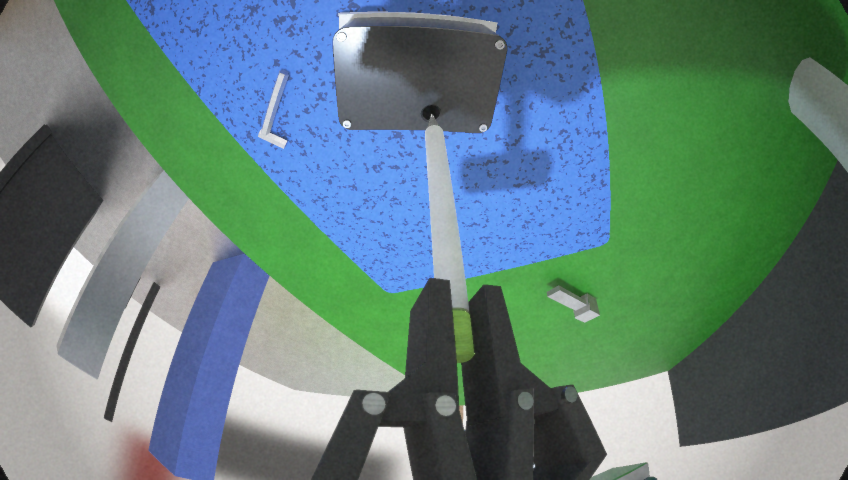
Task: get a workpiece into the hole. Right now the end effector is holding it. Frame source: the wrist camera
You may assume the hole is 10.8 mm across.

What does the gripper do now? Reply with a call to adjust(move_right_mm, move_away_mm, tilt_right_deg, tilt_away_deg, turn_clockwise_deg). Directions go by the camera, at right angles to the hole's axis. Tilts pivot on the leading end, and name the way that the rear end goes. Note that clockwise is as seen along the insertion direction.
adjust(-0.2, 0.0, 1, 0, 0)
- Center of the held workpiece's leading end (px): [431, 114]
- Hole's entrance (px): [431, 113]
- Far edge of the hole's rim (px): [432, 121]
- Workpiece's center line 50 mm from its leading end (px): [437, 160]
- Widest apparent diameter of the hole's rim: 18 px
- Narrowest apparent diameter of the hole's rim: 15 px
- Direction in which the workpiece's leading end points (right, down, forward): [-0.03, -0.77, 0.64]
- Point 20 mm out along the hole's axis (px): [433, 128]
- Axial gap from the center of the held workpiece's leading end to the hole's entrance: 2 mm
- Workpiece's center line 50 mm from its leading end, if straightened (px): [439, 160]
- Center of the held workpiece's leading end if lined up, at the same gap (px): [431, 114]
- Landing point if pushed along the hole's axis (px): [431, 113]
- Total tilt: 1 deg
